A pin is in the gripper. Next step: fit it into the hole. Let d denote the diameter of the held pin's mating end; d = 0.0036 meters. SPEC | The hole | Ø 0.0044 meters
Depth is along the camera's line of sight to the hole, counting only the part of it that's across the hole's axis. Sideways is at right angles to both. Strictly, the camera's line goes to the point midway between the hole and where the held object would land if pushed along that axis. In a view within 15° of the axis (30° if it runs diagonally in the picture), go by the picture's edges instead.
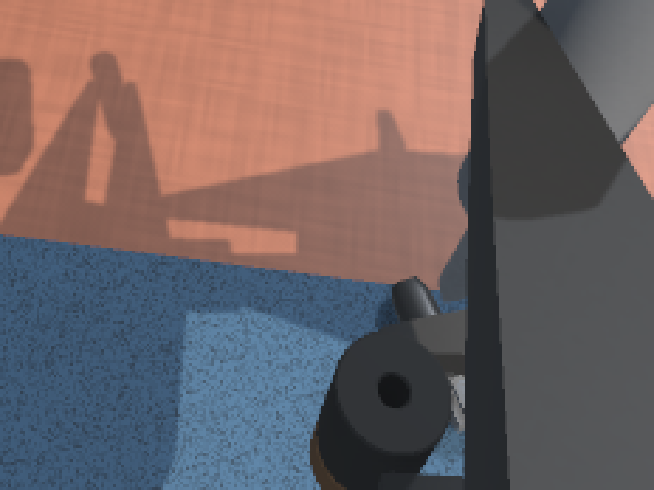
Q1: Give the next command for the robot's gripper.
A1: Swing the pin's rear end 3° away from the camera, pivoting on its tip. Shift the pin 0.6 mm left and 1.0 mm toward the camera. Then slide it straight in.
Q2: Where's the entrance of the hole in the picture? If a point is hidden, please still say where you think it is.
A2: (393, 390)
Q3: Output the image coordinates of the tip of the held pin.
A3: (444, 300)
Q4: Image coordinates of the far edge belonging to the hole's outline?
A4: (400, 377)
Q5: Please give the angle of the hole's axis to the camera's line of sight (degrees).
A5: 22
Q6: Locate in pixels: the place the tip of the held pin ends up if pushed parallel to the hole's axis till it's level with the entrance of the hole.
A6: (400, 387)
